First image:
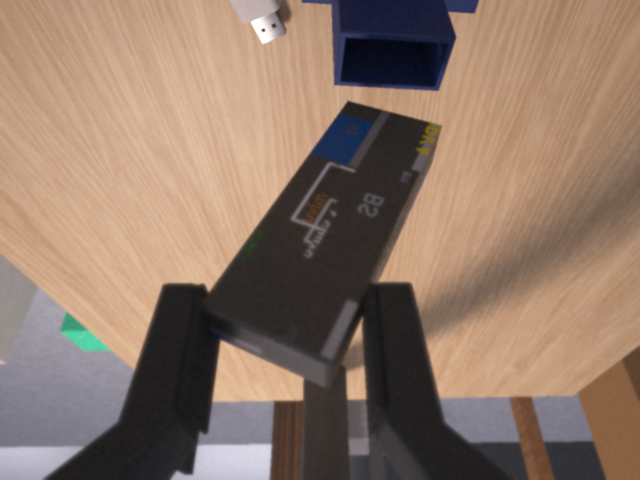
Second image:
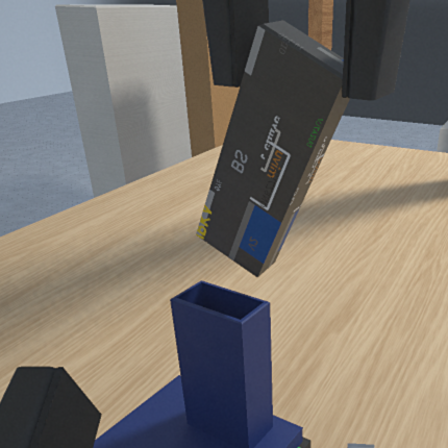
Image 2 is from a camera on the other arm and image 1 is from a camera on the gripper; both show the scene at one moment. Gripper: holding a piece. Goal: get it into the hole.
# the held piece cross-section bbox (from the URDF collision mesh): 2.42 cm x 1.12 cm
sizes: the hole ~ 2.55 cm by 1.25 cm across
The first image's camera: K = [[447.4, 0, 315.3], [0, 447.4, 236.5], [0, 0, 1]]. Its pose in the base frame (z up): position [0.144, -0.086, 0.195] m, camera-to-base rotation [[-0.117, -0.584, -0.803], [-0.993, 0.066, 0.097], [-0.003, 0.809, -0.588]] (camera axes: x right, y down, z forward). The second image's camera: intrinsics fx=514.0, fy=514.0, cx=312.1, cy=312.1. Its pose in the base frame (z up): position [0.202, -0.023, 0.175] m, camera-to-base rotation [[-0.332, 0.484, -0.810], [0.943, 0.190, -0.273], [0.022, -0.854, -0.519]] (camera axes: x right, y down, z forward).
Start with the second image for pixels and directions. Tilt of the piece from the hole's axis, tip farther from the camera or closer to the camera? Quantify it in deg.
farther, 18°
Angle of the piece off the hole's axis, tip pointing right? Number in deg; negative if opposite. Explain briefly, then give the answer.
Tip at (235, 250)
50 mm back along its center line: (288, 109)
If it were straight, that would be at (225, 82)
The difference has a component of 58.4 px right
At about 3.78 px/mm, that's 58.4 / 3.78 = 15.4 mm
Its tail end leans asin(15.4 / 50) = 18° that way, so its tip points left
=> -18
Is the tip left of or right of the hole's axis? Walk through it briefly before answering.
Tip at (235, 250), hole at (219, 299)
Gap along the axis ≈ 13.3 mm
Pushed straight in, it lands at (237, 286)
Its miss has a component of 18.7 px right
Scale that way ≈ 3.08 px/mm
Offset = 18.7 / 3.08 = 6.1 mm
=> right
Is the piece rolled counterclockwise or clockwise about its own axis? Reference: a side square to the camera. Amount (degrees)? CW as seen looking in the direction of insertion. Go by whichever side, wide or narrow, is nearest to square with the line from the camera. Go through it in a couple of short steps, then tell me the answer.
Across its tip, its midline runs from (207, 231) to (263, 270)
Square to the camera, that would run from (201, 237) to (268, 263)
So it's rolled about 21° clockwise
=> clockwise, 21°
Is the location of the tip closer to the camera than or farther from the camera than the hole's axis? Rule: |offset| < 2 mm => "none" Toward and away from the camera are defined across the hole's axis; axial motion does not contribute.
farther
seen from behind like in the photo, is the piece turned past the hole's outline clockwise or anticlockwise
anticlockwise
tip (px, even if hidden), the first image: (391, 129)
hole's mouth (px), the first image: (392, 63)
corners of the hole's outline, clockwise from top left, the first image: (345, 37), (449, 43), (435, 87), (340, 81)
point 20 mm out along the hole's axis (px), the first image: (401, 114)
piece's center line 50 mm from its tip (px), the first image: (306, 276)
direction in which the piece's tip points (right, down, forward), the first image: [0.42, -0.70, 0.57]
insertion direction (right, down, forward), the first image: [0.00, -0.81, 0.59]
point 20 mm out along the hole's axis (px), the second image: (215, 242)
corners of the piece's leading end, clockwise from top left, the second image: (198, 236), (215, 225), (271, 263), (256, 277)
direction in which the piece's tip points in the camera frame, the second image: [-0.37, 0.65, 0.66]
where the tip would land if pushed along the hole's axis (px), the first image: (386, 97)
